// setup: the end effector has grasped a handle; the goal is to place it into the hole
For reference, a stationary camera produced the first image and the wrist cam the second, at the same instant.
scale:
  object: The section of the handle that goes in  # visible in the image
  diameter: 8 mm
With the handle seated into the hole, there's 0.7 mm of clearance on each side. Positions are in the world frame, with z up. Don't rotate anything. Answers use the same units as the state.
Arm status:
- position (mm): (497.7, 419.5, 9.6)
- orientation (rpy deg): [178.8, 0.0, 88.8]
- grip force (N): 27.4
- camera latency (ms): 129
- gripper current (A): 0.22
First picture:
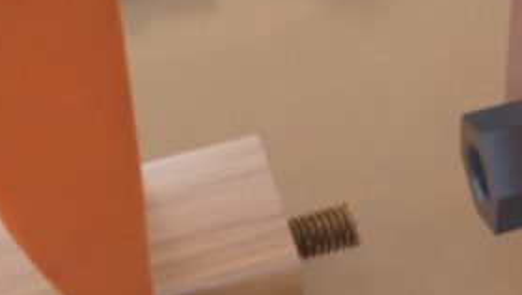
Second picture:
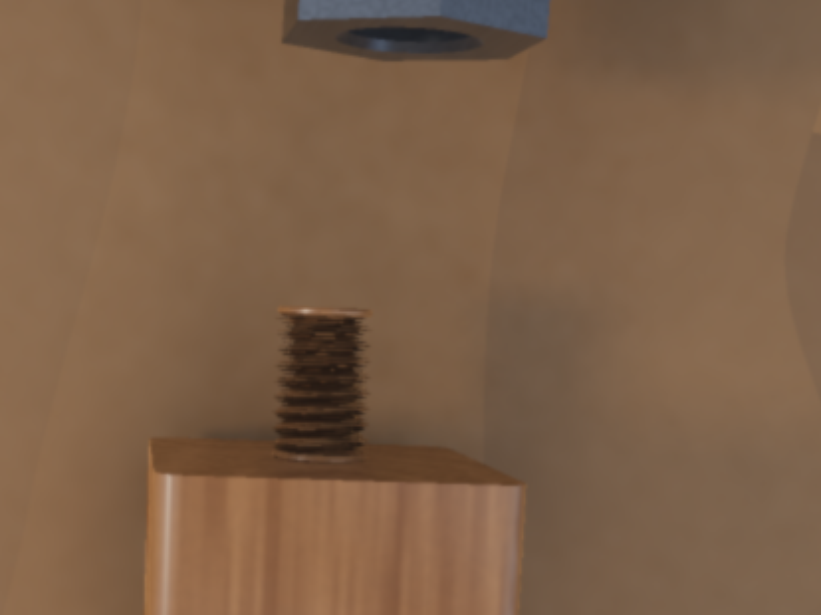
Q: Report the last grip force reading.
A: 27.4 N

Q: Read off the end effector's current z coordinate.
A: 9.6 mm

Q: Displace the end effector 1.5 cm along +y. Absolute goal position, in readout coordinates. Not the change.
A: (497.7, 434.5, 9.6)
